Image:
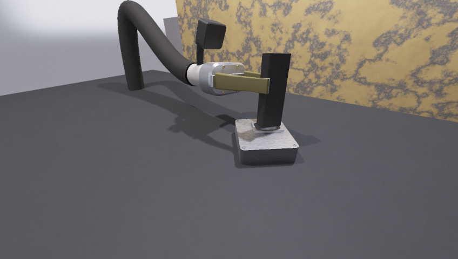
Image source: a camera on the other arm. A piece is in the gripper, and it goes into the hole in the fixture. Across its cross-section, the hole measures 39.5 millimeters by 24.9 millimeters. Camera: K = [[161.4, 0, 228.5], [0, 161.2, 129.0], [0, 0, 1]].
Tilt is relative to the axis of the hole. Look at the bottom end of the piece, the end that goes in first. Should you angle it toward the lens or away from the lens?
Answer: away

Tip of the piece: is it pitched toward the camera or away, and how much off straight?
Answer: Toward, 7°

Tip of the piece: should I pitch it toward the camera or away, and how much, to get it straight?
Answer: Away, 7°

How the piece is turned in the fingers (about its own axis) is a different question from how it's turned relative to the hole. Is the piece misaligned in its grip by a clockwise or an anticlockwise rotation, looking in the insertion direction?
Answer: Clockwise

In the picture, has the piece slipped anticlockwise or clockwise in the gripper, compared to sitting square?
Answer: clockwise

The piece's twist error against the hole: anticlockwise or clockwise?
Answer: The twist error is anticlockwise.

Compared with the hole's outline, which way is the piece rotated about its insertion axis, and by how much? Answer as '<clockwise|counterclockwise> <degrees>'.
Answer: counterclockwise 16
